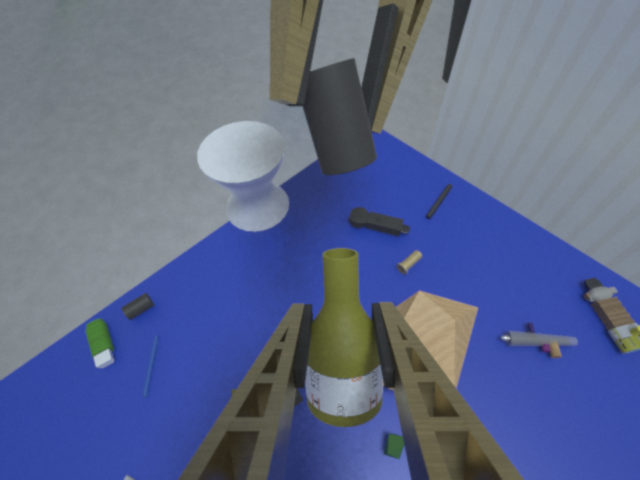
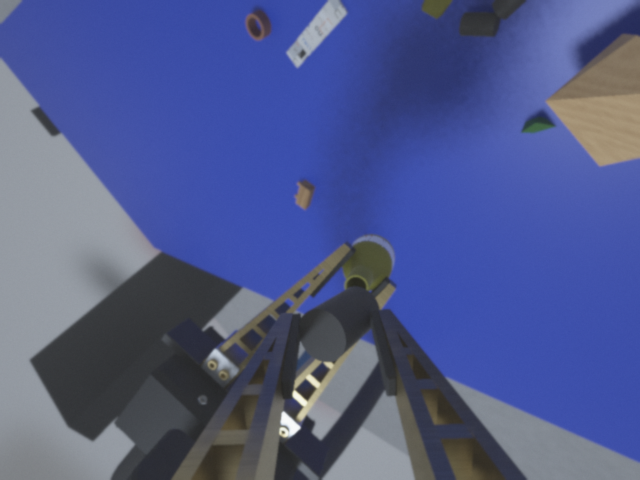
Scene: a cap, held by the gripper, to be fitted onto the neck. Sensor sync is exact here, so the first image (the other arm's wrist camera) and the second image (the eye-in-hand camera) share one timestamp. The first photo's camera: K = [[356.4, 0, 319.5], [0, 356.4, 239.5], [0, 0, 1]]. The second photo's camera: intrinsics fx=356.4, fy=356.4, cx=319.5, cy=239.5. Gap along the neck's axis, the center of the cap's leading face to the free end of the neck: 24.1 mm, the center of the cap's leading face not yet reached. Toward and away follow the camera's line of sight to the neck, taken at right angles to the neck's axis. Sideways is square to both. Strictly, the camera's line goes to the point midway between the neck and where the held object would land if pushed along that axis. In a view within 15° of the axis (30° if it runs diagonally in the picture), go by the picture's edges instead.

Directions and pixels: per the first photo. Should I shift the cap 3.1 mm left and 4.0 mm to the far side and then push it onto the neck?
No. That move goes the wrong way. Swing the cap's rear end 13.6° right and 7.9° to the far side, pivoting on its leading end. Shift the cap 3.1 mm left and 4.0 mm to the near side. Then slide it straight on.
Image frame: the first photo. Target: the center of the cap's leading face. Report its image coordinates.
(349, 165)
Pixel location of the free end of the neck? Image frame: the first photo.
(340, 253)
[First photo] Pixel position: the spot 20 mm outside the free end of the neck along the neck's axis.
(338, 182)
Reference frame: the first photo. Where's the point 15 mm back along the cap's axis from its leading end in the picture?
(334, 110)
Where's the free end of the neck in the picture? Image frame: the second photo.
(356, 286)
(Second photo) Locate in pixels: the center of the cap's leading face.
(358, 308)
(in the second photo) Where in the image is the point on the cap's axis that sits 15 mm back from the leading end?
(338, 323)
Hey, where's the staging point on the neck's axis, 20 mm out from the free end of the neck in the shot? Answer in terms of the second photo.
(346, 305)
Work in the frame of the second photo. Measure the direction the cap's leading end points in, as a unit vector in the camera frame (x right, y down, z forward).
[0.51, -0.14, 0.85]
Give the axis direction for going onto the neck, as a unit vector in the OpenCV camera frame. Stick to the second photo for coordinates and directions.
[0.27, -0.21, 0.94]
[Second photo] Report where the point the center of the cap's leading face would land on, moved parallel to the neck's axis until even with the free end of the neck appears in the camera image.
(368, 285)
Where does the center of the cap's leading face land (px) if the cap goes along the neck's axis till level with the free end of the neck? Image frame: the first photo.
(350, 248)
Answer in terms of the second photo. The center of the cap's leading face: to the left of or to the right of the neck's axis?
Right
